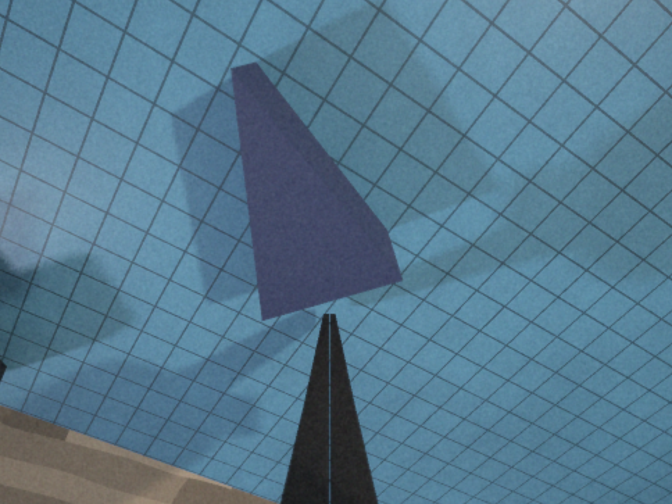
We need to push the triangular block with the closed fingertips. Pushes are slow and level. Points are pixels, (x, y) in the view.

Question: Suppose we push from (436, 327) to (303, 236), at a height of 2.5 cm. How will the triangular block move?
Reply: It slides along with almost no turn.
